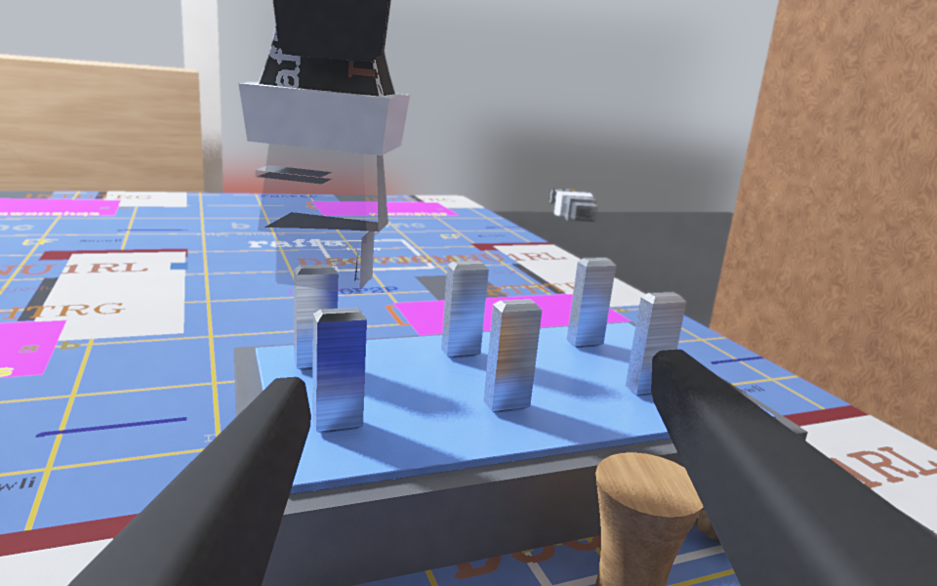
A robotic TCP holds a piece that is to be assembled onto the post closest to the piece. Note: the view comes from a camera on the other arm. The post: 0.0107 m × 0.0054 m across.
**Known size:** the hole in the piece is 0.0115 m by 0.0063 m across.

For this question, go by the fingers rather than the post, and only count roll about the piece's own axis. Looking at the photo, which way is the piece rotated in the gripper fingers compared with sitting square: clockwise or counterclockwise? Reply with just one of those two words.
clockwise
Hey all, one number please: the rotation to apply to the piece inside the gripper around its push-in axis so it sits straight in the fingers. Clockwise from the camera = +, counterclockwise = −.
-13°
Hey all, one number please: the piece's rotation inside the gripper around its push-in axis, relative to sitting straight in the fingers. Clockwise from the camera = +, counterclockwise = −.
13°
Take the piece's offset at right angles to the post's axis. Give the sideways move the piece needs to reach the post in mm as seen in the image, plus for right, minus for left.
+3 mm
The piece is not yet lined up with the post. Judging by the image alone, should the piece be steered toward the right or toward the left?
Toward the right
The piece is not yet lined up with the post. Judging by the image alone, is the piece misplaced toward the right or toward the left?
Toward the left
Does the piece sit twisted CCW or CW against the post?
It sits twisted 28° CW.
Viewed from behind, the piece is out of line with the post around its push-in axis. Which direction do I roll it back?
Counterclockwise
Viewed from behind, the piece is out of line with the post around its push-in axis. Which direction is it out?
Clockwise
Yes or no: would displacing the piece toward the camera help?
No
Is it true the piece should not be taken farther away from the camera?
No
